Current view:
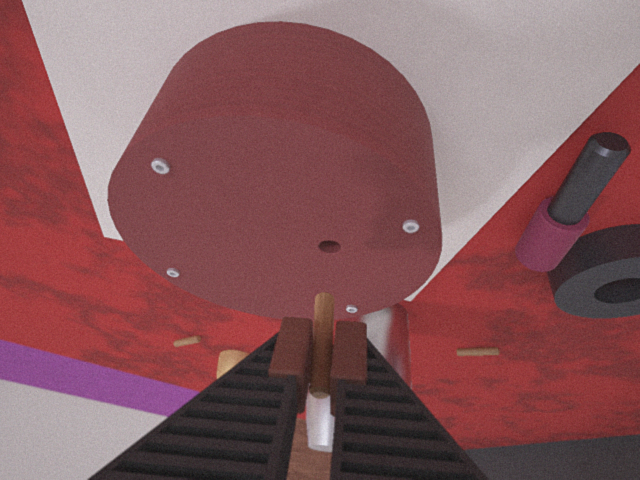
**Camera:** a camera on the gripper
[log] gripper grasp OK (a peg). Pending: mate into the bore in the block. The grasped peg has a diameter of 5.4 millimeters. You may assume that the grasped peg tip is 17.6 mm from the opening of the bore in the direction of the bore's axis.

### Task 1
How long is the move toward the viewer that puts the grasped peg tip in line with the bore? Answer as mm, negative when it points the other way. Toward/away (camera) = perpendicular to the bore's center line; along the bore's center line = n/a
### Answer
-1.0
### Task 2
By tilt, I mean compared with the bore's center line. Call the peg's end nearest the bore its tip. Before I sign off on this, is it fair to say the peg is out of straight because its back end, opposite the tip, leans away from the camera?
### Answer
No
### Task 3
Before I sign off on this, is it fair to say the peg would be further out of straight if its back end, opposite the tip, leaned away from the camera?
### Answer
No
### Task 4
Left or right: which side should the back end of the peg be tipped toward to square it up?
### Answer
Left
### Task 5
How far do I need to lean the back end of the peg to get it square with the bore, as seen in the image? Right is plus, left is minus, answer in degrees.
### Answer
-2.6°
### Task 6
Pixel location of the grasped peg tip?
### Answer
(324, 296)
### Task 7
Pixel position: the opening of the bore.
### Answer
(329, 247)
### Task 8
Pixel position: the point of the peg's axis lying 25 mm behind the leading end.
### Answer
(321, 380)
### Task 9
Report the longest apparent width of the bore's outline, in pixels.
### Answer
23 px
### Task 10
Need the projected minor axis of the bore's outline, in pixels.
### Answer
13 px
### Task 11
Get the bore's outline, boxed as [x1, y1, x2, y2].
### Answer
[318, 240, 341, 254]
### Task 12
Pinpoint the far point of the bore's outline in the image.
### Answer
(329, 254)
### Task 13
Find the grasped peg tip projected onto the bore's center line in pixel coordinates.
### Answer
(324, 297)
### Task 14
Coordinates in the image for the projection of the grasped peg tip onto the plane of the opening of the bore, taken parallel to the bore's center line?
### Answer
(330, 245)
